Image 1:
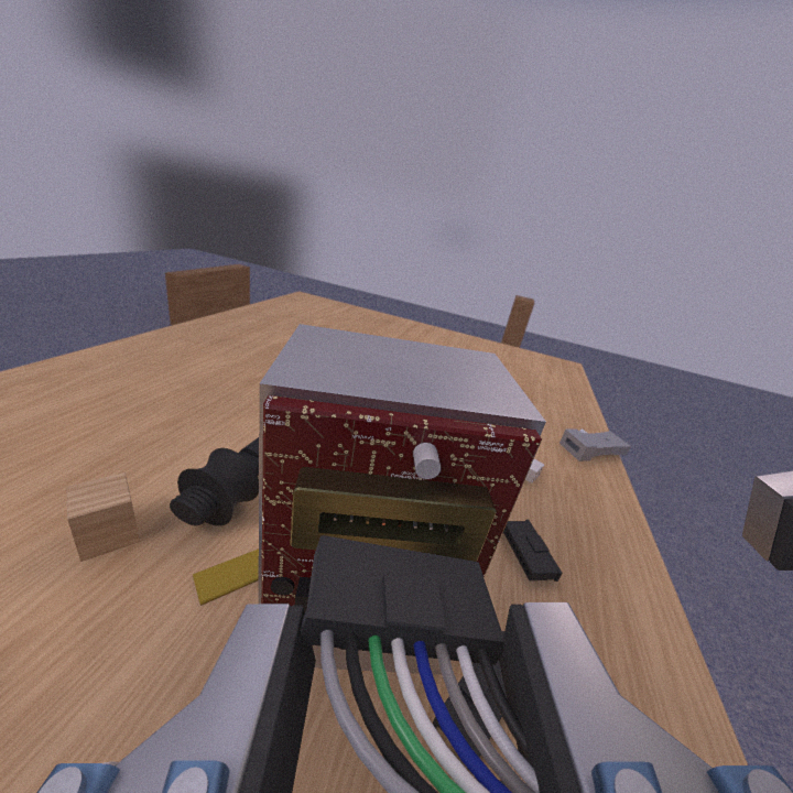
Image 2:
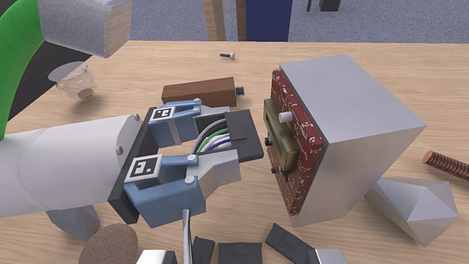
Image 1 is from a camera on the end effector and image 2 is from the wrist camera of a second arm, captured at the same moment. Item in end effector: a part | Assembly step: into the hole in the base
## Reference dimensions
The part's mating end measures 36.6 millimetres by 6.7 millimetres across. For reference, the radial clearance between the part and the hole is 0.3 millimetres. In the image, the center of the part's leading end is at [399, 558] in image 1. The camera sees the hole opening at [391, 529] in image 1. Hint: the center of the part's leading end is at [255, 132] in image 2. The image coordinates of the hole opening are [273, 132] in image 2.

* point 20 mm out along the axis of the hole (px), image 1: [394, 605]
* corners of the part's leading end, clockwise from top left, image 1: [321, 533], [479, 561], [468, 580], [313, 556]
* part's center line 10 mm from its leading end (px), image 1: [403, 601]
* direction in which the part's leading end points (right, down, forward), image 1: [-0.08, -0.44, 0.90]
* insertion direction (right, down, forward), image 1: [-0.03, -0.46, 0.89]
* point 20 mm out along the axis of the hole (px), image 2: [244, 137]
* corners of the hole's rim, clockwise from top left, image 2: [265, 111], [282, 150], [281, 157], [265, 118]
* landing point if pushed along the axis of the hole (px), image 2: [273, 129]
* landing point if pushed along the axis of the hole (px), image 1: [397, 516]
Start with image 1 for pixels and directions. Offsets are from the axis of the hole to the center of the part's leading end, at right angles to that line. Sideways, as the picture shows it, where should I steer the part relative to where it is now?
Further left
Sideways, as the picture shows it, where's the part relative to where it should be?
Too far right
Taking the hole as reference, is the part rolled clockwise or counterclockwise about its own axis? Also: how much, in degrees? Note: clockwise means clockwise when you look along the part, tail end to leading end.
9° clockwise
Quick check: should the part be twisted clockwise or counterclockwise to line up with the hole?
counterclockwise
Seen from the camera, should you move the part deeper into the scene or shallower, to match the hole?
Deeper
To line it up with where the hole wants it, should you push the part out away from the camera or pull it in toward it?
Push out
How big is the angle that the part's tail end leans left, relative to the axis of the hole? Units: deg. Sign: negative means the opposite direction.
-3
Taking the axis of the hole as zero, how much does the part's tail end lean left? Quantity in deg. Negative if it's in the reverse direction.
-3
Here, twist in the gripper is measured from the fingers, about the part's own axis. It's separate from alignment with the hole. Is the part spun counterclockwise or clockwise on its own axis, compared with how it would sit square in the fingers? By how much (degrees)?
20° clockwise
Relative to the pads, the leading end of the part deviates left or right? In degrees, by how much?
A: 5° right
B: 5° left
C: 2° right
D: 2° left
B
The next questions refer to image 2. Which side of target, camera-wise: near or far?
Near.
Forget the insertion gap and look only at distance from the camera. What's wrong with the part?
Too close to the camera.
